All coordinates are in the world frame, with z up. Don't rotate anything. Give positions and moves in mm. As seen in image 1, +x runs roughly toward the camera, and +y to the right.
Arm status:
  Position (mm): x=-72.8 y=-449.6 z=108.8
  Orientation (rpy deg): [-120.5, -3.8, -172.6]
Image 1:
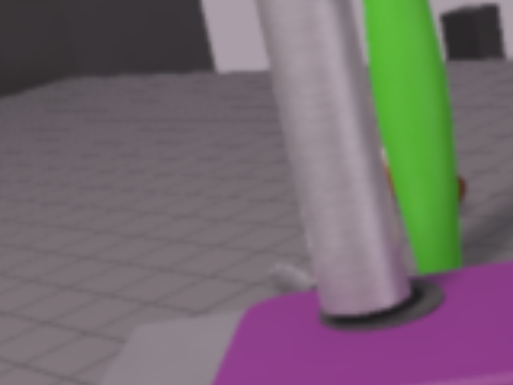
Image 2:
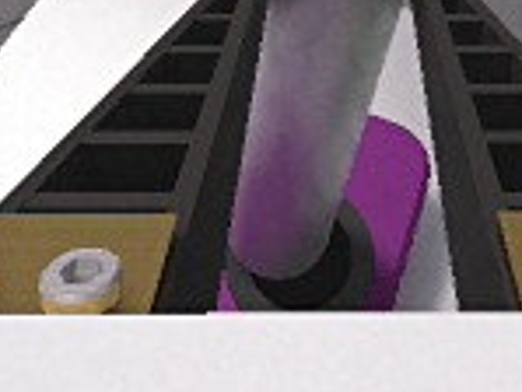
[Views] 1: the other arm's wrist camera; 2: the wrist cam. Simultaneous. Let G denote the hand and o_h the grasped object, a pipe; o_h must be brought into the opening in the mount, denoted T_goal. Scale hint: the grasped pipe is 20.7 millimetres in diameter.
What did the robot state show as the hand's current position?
x=-72.8 y=-449.6 z=108.8

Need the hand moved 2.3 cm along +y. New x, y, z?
x=-72.8 y=-426.6 z=108.8
